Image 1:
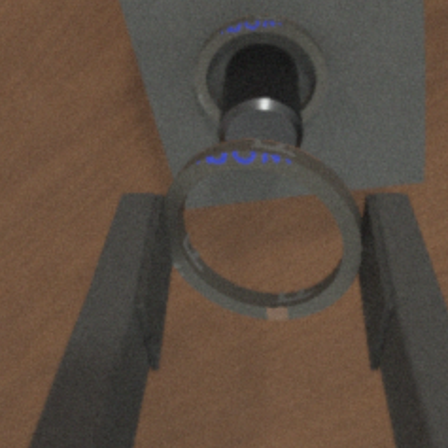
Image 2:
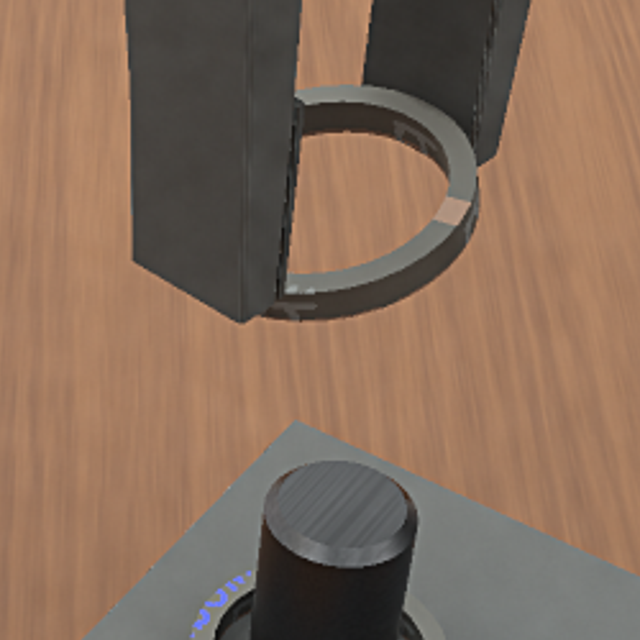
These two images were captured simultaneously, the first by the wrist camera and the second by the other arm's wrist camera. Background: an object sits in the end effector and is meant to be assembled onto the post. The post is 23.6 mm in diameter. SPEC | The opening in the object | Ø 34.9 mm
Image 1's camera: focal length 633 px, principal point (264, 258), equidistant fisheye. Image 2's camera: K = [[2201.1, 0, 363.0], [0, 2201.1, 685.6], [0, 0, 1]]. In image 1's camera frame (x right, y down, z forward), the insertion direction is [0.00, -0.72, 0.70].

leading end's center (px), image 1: (263, 228)
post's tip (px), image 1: (260, 139)
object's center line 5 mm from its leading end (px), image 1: (258, 242)
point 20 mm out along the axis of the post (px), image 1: (260, 184)
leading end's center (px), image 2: (326, 215)
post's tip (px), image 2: (342, 503)
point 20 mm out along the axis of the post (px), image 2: (357, 400)
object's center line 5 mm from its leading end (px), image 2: (321, 186)
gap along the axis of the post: 46.6 mm
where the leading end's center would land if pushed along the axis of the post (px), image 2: (295, 469)
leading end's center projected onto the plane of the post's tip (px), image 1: (263, 109)
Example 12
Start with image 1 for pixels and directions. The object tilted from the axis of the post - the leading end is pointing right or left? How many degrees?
right, 13°
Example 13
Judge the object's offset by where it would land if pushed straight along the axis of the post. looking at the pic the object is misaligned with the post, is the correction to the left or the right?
to the left
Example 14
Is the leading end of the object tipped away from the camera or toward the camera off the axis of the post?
away
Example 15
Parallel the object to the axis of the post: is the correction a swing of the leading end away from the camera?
no
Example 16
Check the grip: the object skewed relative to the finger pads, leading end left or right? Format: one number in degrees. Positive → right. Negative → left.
13
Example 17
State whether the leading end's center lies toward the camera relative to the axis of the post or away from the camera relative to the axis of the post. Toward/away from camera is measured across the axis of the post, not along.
toward
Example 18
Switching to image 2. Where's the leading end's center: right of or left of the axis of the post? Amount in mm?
left, 7.7 mm
